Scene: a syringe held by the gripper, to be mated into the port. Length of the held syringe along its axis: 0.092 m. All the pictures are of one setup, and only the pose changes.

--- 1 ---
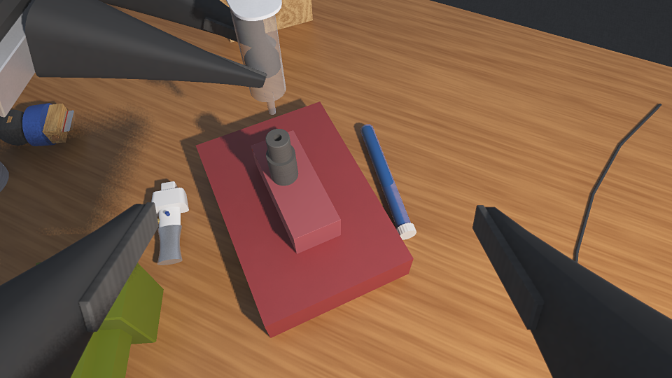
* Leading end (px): [272, 112]
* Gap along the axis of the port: 23 mm

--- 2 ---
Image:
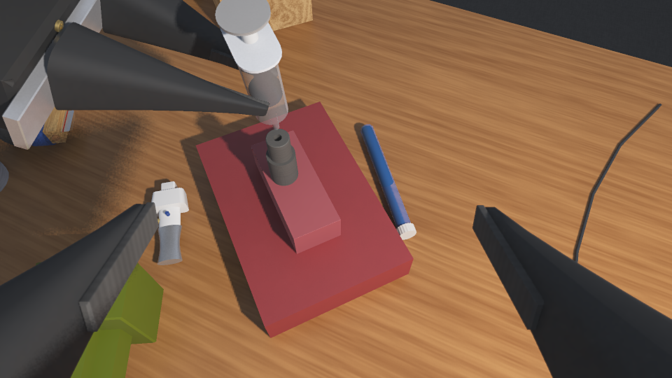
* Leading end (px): [276, 127]
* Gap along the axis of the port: 5 mm

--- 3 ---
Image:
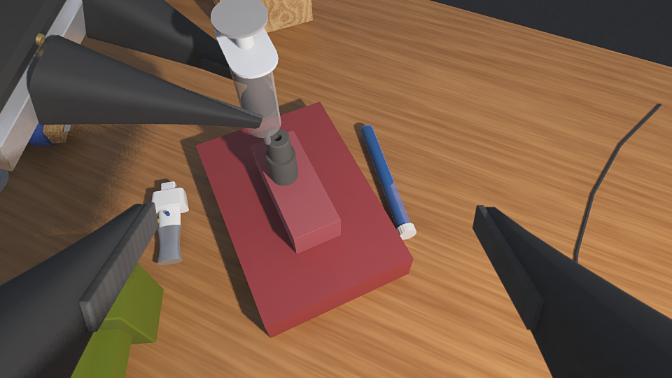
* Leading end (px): [267, 142]
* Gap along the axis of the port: 8 mm

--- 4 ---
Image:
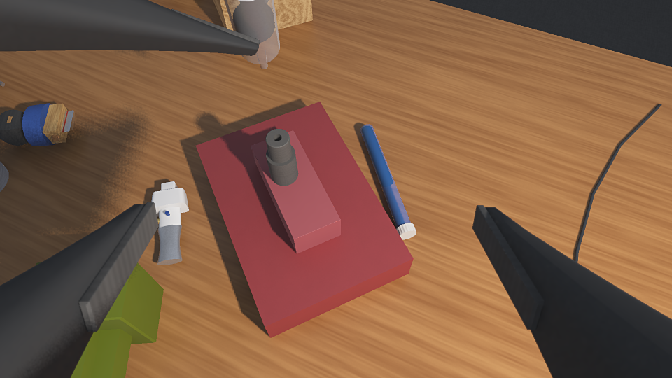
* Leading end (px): [264, 65]
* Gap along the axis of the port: 56 mm

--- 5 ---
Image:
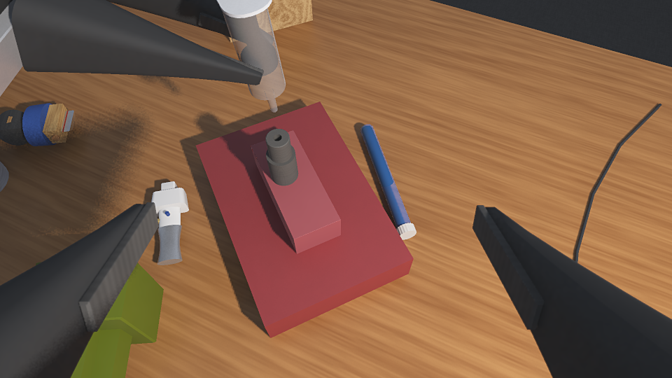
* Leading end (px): [274, 109]
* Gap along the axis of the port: 28 mm

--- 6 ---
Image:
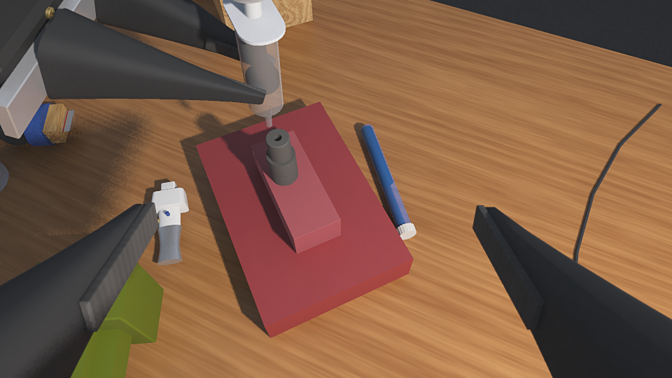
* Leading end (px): [268, 124]
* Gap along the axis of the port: 12 mm

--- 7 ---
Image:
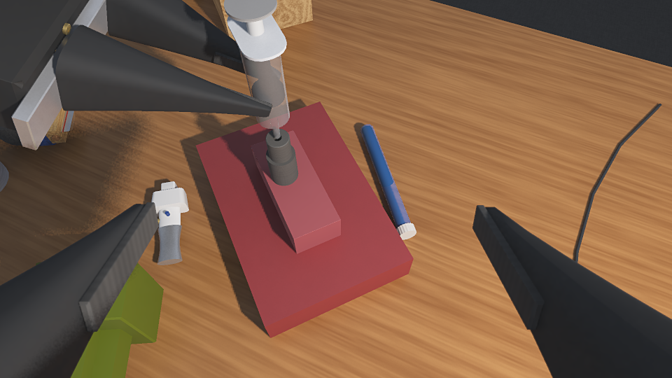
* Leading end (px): [277, 136]
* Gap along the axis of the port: 1 mm

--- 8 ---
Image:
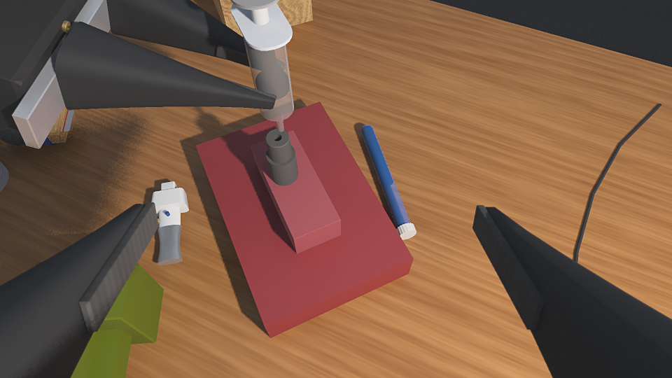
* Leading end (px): [280, 129]
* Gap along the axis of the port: 7 mm
